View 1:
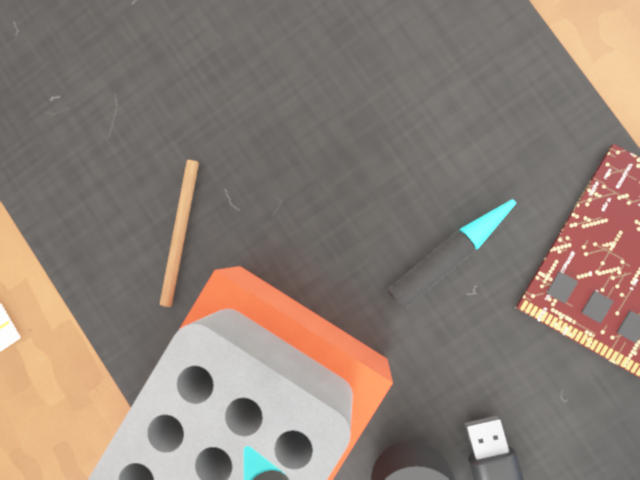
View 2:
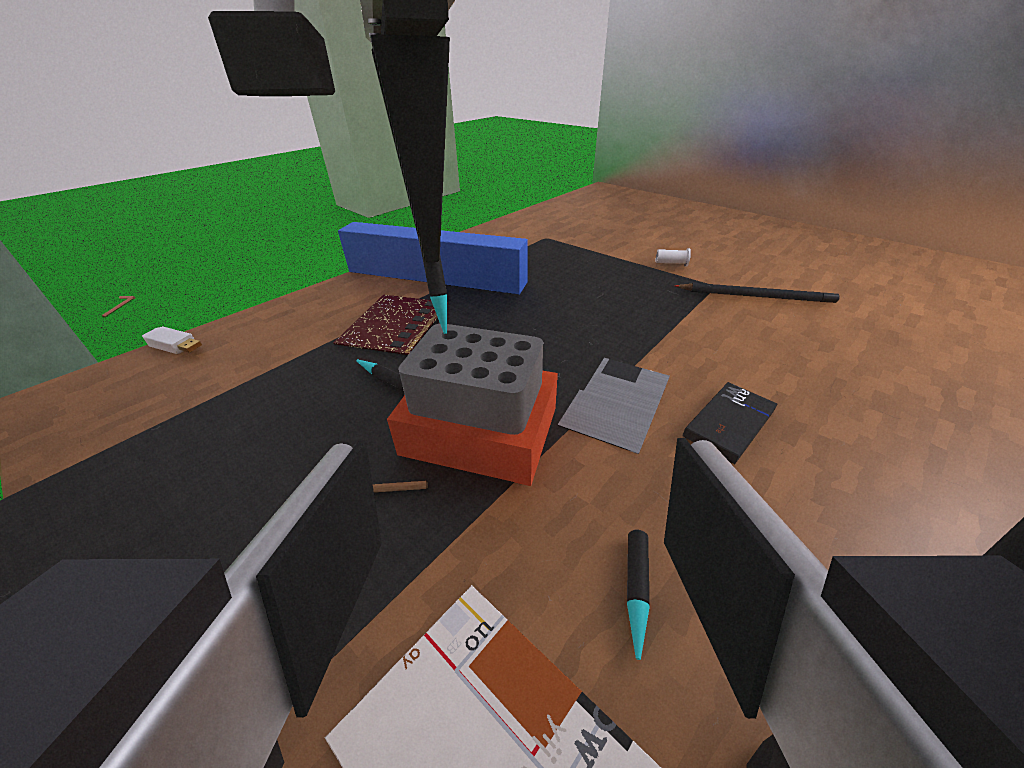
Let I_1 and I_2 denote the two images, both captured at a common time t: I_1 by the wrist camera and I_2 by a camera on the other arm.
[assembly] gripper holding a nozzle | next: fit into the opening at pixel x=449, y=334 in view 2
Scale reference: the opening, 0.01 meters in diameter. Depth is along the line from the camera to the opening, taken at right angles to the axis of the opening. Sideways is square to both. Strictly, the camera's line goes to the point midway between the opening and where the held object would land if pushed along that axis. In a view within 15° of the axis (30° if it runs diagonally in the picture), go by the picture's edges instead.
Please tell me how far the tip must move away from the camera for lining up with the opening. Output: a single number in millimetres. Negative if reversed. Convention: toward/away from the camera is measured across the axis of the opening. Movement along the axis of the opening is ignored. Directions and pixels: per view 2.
+10.2
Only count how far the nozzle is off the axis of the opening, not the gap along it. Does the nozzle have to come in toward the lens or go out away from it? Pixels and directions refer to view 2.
out
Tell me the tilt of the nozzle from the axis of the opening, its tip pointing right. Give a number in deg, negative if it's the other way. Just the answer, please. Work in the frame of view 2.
+3
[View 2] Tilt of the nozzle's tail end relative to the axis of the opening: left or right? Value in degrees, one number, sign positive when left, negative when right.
+3
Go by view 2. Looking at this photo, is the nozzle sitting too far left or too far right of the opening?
It's sitting too far left.
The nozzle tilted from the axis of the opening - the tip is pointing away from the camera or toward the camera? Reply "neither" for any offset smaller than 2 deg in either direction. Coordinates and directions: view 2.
Toward
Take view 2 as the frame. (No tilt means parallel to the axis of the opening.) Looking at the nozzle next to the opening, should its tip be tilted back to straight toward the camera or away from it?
Its tip should be tilted back away from the camera.
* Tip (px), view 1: (247, 449)
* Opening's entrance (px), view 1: (293, 449)
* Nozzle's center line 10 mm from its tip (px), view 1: (255, 467)
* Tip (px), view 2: (445, 333)
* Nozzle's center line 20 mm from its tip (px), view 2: (439, 298)
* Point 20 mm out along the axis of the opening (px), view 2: (445, 305)
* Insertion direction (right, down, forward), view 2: [0.02, 0.77, 0.64]
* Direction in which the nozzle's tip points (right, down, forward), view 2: [0.14, 0.95, 0.27]
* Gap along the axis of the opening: 7.6 mm
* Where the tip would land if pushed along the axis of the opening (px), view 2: (447, 344)
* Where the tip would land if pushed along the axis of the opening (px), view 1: (254, 436)
